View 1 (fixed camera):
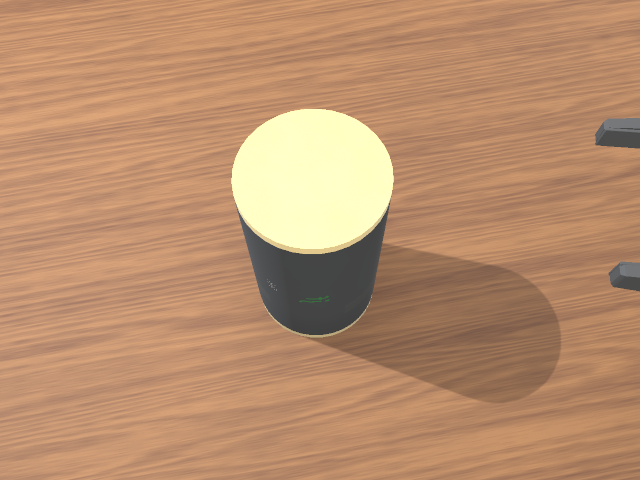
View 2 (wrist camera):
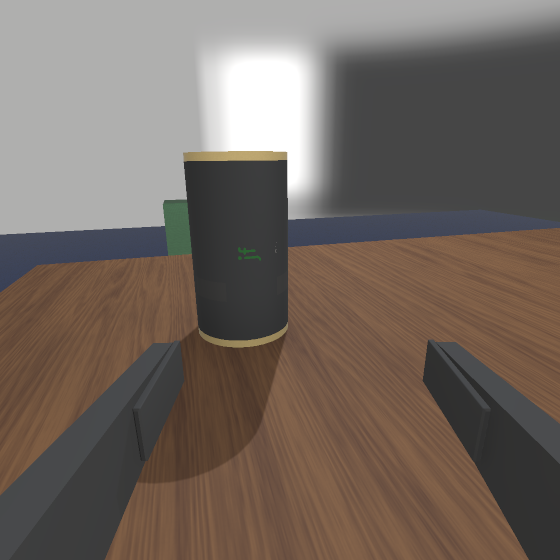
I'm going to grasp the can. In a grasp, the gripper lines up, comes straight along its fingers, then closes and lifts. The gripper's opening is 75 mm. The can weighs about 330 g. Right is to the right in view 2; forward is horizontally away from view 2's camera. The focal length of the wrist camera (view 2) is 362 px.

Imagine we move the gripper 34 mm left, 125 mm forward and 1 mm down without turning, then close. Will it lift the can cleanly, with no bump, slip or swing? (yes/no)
no
